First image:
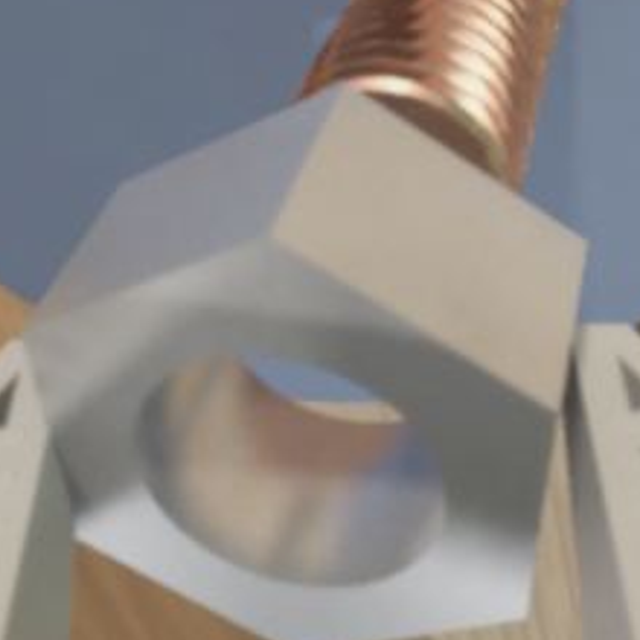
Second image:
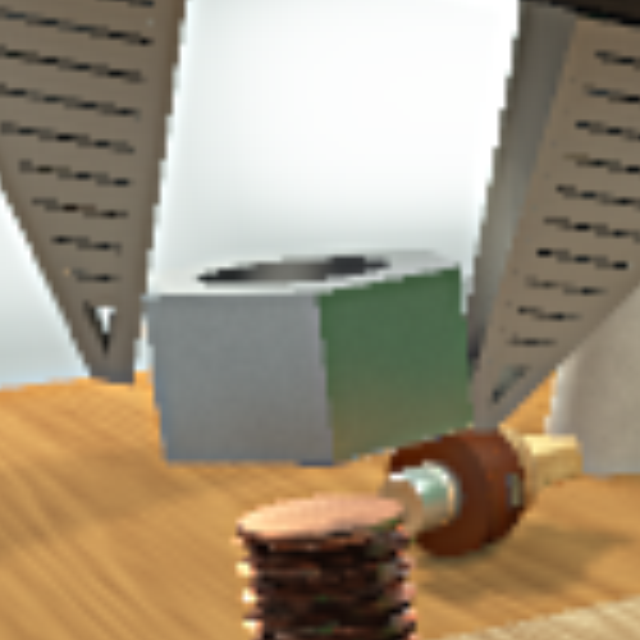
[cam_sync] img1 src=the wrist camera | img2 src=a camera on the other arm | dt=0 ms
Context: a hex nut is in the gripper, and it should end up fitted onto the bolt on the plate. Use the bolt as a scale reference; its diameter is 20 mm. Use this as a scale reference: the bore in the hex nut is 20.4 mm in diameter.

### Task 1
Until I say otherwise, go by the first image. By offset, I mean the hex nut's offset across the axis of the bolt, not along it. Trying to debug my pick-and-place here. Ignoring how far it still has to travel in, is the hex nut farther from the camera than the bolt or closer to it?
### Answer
Farther
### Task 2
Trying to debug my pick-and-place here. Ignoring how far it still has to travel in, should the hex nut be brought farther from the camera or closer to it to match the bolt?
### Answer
Closer
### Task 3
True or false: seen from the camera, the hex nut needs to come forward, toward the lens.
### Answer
True
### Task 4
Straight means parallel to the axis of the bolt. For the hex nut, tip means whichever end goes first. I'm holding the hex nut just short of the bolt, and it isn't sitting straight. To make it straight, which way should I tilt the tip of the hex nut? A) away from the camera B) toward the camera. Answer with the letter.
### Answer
A
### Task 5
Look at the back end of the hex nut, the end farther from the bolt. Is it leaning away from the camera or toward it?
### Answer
Away
